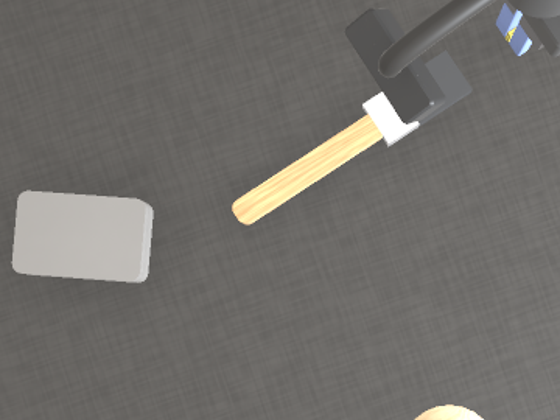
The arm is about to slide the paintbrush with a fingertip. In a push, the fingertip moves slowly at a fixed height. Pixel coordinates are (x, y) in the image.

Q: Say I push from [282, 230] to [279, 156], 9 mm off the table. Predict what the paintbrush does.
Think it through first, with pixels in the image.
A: In the image, it goes mostly up.
The center of mass is at [364, 133].
The push's line passes left of the center of mass.
Pushing up, left of the center of mass, turns it clockwise.
Answer: It slides, and turns clockwise by about 25° (seen from above).
